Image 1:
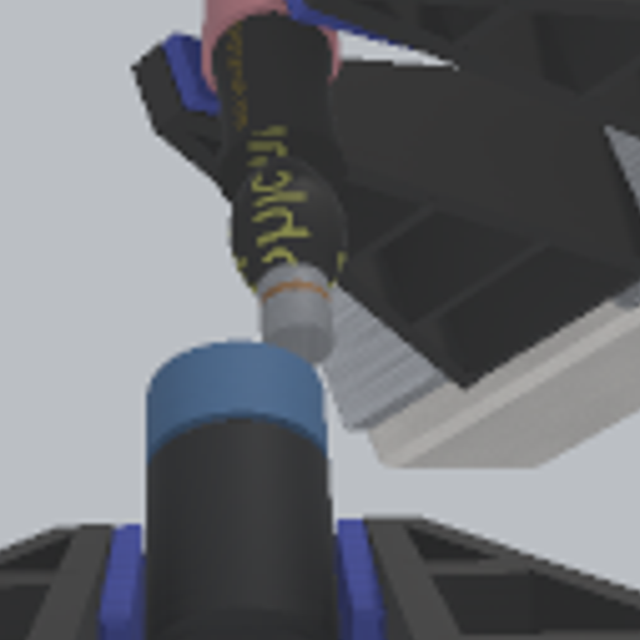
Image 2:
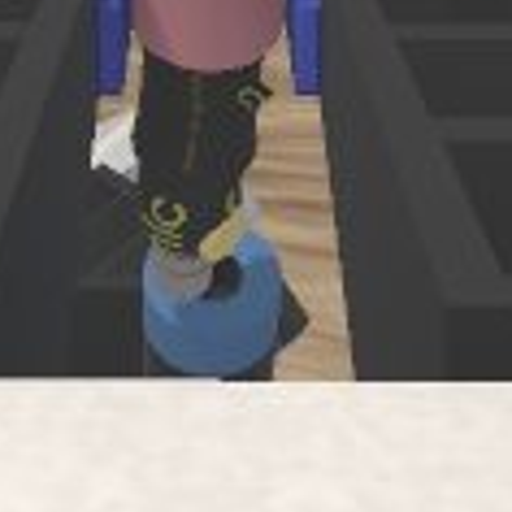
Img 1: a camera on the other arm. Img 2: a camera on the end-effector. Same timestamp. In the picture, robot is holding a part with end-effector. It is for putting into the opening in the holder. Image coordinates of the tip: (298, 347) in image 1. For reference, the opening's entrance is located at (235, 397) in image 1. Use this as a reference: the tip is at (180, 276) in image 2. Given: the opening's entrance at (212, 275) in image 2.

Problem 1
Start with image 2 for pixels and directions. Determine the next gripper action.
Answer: Swing the part's tail end 2° left, pivoting on its tip. Move the part 3.1 mm right and 4.1 mm away from the camera. Then guide it straight in.

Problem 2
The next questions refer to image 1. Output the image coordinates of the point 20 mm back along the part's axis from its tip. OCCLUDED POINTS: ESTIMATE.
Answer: (282, 173)

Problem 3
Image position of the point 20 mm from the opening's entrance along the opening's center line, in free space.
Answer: (230, 210)

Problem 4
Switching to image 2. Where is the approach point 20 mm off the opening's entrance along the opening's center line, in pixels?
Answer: (219, 140)

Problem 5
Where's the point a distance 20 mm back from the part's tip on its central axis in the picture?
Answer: (194, 136)

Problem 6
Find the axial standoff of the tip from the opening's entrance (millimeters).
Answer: 5.1

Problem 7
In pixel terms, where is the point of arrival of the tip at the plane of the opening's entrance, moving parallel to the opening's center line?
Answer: (179, 309)

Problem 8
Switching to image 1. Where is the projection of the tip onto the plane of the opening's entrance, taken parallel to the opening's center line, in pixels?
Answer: (301, 398)
